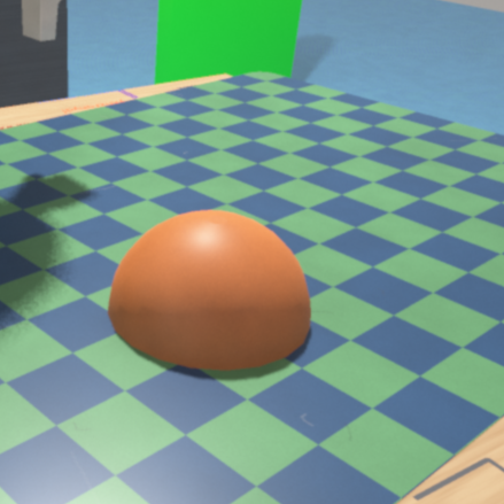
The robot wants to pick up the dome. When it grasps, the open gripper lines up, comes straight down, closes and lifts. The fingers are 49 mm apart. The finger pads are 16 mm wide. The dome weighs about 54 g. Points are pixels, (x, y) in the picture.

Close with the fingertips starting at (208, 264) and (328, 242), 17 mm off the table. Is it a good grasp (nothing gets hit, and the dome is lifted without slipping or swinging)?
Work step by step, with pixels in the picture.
Way in: a finger hits the dome at (212, 225).
Answer: No
